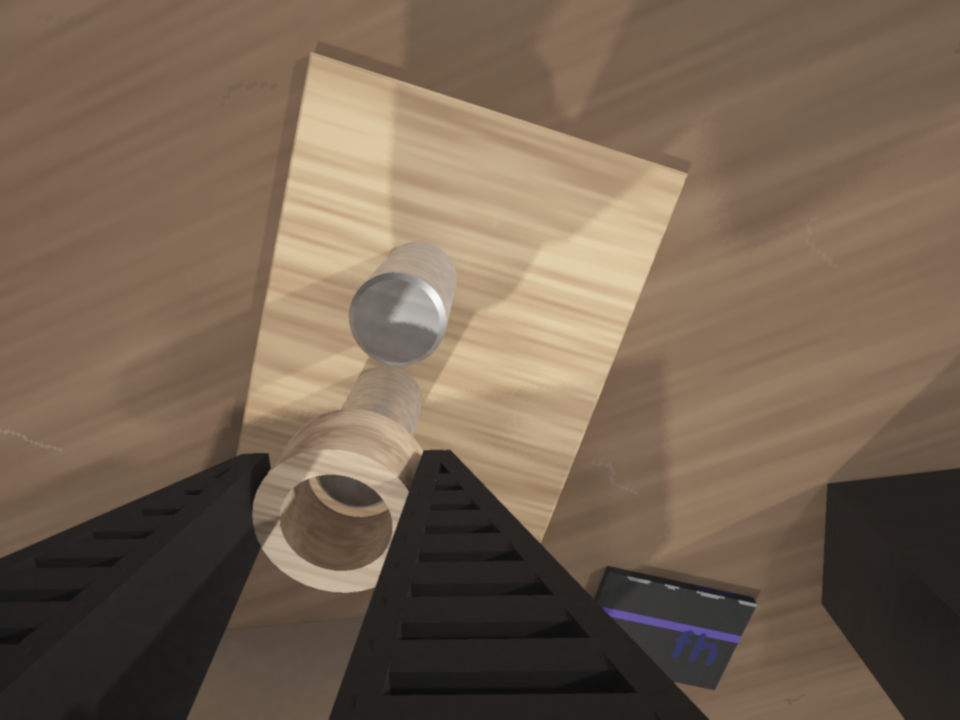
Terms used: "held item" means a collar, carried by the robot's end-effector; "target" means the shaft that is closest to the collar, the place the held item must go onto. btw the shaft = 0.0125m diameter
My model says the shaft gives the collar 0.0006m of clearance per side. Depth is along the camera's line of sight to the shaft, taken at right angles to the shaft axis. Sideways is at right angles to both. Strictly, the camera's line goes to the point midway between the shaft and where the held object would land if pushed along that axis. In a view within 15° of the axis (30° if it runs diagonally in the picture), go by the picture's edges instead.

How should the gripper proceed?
It's lined up and straight, so slide it straight on.
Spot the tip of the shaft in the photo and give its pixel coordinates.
x=357, y=472
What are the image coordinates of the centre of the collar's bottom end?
x=356, y=474
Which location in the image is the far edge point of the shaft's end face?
x=344, y=503
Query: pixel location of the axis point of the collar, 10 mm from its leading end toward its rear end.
x=339, y=516
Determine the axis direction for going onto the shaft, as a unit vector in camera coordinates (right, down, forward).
[0.02, -0.34, 0.94]
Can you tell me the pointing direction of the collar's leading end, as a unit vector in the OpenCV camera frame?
[0.02, -0.34, 0.94]
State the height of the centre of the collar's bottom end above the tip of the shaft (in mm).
0.2
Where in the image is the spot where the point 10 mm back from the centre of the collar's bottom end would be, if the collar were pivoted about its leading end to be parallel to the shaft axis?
x=339, y=516
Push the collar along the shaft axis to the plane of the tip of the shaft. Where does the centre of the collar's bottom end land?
x=356, y=473
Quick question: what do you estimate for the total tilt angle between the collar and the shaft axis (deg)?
0.2
